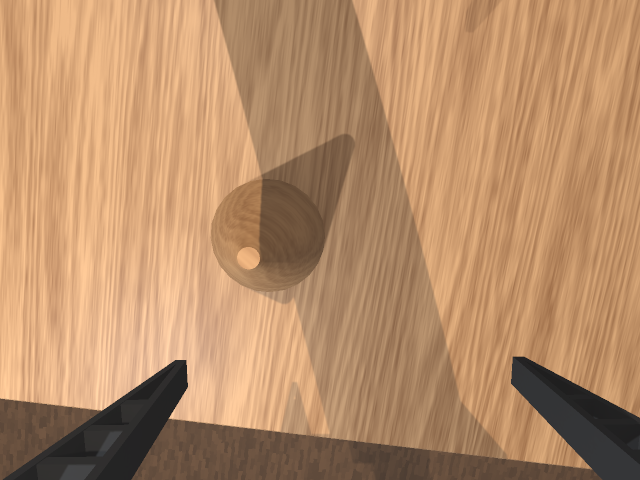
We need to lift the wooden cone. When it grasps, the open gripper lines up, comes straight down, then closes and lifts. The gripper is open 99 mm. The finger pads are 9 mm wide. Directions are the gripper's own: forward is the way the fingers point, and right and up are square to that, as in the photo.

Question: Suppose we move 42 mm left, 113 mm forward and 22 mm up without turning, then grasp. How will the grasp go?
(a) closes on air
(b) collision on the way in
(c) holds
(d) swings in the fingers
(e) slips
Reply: c
